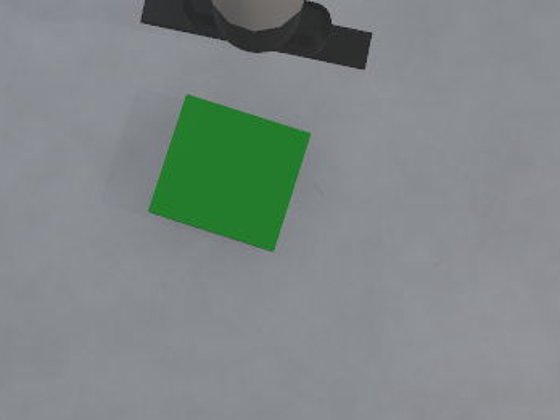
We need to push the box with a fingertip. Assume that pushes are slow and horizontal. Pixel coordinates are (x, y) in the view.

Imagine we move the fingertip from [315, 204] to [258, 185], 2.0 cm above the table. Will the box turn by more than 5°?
No.
